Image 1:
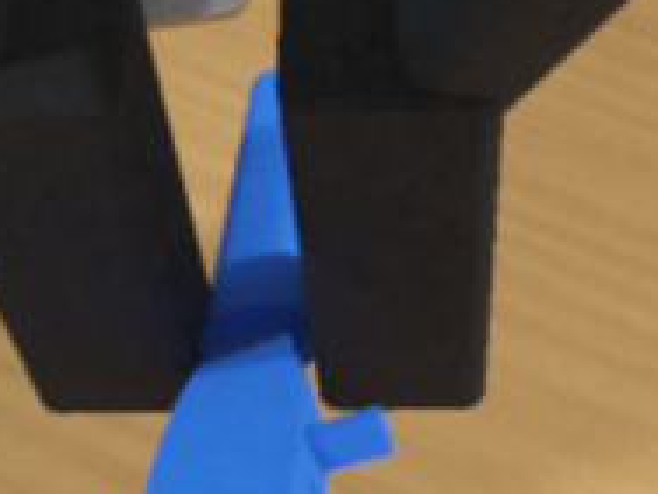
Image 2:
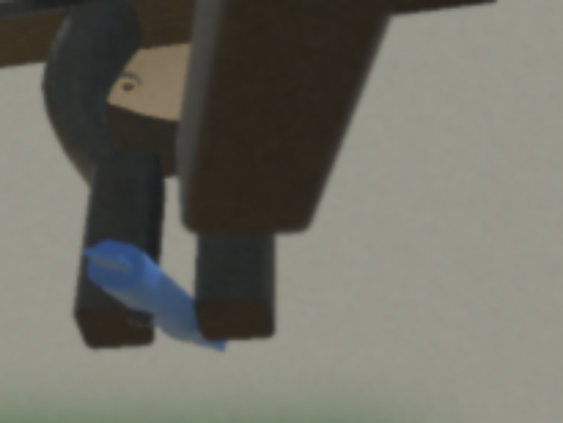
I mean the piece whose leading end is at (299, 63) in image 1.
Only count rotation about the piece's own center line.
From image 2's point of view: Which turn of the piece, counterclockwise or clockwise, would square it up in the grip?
Counterclockwise

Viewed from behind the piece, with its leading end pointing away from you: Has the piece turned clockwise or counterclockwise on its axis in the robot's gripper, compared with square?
Counterclockwise
